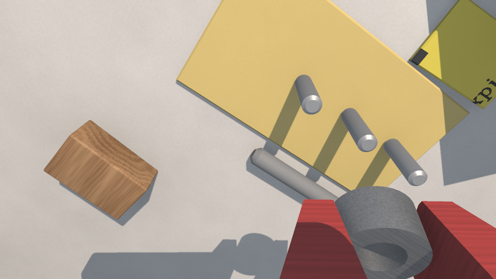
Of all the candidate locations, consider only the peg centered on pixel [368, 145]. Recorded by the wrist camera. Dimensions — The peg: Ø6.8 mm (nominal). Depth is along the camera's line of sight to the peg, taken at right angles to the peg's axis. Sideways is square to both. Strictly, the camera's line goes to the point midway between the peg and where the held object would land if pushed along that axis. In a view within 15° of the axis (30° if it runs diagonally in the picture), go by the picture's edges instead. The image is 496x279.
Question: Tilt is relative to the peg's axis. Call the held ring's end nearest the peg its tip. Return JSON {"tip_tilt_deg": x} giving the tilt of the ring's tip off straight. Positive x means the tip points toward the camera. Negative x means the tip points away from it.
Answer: {"tip_tilt_deg": 5}
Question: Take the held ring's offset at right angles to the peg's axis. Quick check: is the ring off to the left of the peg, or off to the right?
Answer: It's off to the left.
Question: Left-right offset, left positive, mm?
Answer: 8.5 mm
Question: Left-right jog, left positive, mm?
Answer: -8.5 mm
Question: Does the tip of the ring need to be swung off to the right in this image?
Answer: No.
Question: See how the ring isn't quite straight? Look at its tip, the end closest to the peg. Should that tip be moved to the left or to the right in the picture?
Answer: Left
